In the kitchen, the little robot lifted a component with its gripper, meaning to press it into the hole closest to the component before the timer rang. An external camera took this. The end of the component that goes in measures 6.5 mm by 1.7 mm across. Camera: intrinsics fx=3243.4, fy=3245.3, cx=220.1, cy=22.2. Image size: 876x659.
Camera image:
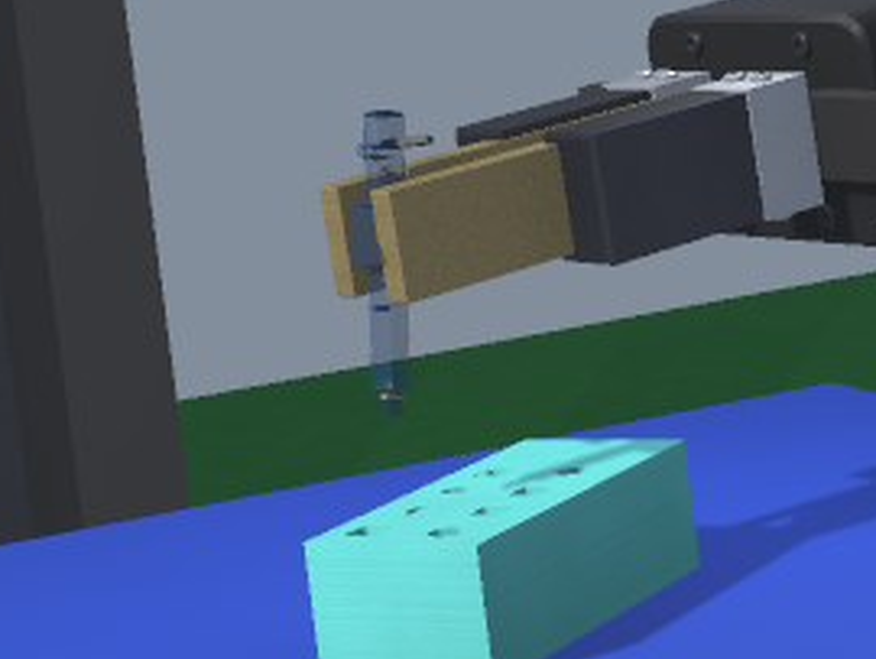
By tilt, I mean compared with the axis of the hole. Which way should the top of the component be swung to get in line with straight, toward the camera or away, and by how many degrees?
Toward the camera, 15°

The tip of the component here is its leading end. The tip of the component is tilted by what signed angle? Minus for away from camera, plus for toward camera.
+15°

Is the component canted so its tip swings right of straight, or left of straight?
Left

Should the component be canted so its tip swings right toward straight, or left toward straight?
Right

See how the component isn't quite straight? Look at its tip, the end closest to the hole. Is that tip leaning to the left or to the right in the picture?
Left

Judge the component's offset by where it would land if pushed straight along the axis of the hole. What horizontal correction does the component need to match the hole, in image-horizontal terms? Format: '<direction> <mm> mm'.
right 1.9 mm

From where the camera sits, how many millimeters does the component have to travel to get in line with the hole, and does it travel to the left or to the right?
1.9 mm, to the right

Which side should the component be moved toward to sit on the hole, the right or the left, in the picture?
right
